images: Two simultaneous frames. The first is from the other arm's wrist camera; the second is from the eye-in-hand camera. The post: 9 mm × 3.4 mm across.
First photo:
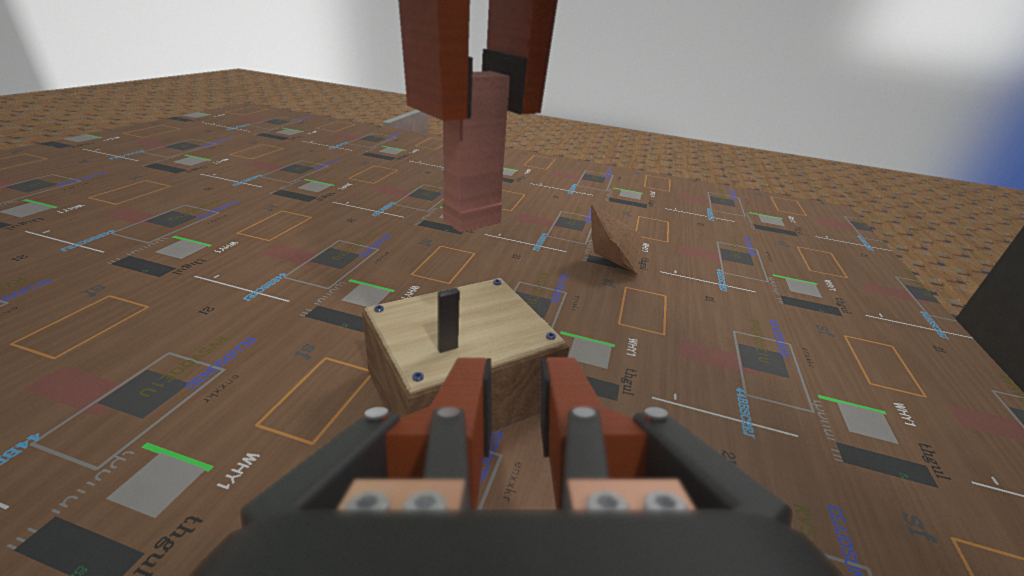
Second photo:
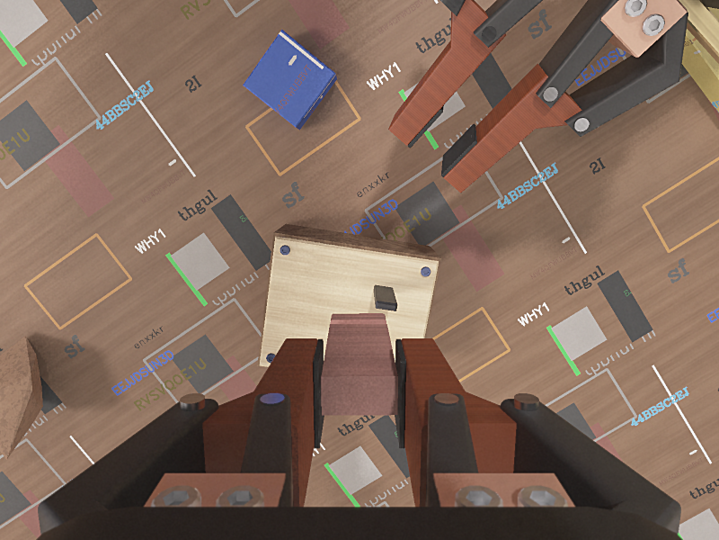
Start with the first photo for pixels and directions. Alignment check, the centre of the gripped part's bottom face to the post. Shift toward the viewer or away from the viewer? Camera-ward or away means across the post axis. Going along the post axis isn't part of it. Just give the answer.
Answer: Toward
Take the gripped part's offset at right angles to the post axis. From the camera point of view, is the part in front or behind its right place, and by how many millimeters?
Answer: Behind, 8.1 mm
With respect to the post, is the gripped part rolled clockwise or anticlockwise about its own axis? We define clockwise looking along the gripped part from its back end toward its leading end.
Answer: Anticlockwise
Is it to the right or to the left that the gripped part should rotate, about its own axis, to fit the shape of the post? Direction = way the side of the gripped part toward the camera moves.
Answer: Left
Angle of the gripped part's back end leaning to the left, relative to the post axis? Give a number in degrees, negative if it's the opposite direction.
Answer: 0
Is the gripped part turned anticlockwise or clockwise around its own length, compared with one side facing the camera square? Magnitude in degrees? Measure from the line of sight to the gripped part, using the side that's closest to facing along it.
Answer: Anticlockwise, 36 deg
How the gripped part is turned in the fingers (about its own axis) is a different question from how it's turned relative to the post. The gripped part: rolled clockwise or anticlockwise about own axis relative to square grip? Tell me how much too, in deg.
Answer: 0 deg
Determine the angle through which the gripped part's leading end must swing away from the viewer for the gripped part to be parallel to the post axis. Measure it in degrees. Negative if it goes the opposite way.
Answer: 0
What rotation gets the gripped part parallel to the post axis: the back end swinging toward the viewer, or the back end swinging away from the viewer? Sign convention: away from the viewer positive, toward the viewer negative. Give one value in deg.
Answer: 0
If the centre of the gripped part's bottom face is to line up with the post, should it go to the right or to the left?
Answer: Left
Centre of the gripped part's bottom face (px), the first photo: [472, 221]
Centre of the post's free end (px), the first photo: [448, 290]
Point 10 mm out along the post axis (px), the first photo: [449, 269]
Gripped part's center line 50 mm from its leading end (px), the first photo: [476, 85]
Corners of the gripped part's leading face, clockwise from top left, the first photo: [441, 220], [481, 210], [501, 222], [461, 233]
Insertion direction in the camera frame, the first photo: [-0.09, 0.84, 0.54]
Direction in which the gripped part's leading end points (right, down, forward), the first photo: [-0.08, 0.84, 0.54]
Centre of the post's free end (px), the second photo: [386, 306]
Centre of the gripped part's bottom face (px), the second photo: [358, 331]
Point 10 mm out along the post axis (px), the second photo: [387, 313]
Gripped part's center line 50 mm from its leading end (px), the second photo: [359, 390]
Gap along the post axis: 27.6 mm
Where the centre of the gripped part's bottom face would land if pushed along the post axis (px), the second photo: [358, 310]
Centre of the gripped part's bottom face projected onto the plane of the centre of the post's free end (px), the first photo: [469, 281]
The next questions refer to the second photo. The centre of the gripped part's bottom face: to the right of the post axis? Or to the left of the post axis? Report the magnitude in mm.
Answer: Left, 11.8 mm
